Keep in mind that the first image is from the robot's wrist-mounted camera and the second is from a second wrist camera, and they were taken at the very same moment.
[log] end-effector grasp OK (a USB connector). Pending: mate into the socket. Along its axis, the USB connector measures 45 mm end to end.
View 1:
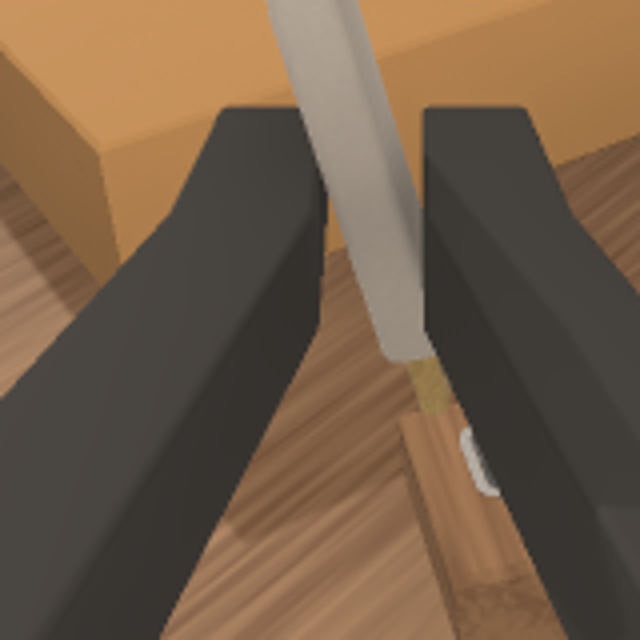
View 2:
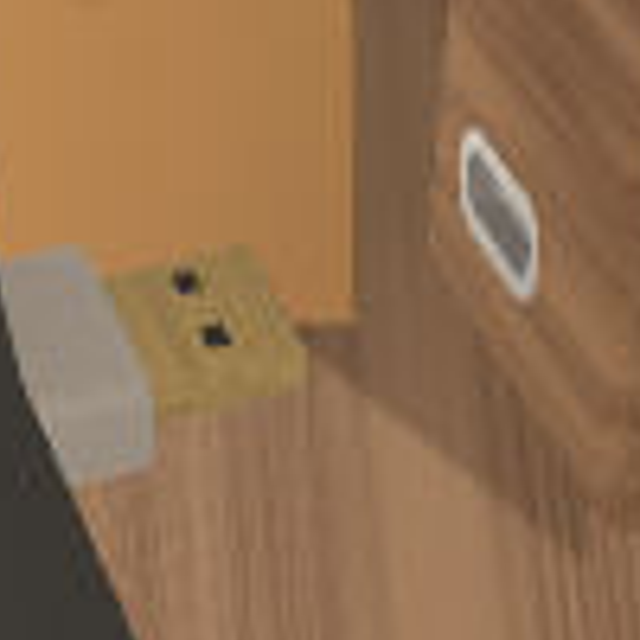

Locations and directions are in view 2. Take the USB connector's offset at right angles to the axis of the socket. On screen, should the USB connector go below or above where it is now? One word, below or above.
above

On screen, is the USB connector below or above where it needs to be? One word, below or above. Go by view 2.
below

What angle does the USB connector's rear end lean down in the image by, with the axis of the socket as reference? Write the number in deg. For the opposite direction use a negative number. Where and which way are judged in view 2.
11

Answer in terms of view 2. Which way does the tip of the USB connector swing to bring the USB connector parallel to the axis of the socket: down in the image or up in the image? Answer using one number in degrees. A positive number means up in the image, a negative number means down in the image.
-11

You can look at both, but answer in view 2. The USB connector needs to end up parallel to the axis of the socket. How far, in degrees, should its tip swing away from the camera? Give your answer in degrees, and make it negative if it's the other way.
-1

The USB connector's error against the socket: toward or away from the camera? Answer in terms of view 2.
Away

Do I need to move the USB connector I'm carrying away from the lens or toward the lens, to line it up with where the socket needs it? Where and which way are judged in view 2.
I need to move it toward the lens.

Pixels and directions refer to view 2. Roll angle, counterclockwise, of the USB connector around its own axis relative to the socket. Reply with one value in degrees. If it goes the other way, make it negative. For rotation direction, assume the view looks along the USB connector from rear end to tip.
-11

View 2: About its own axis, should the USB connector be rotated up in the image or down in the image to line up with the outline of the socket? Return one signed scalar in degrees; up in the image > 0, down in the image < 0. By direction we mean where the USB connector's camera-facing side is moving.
11
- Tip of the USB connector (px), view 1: (434, 380)
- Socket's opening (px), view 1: (494, 458)
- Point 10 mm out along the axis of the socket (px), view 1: (483, 359)
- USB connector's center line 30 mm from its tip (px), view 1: (339, 86)
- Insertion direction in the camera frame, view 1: [0.11, 0.91, 0.41]
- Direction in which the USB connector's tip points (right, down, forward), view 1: [0.24, 0.82, 0.52]
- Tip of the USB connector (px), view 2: (276, 314)
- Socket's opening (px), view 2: (498, 212)
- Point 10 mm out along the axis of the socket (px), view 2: (263, 220)
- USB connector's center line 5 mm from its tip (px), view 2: (163, 340)
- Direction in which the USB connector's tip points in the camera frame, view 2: [0.97, -0.21, 0.12]
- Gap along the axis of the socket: 9.2 mm
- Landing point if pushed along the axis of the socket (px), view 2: (491, 306)
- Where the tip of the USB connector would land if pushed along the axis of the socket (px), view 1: (446, 471)

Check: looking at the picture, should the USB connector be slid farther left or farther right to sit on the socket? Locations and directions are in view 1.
Farther right

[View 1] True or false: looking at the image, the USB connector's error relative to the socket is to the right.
False
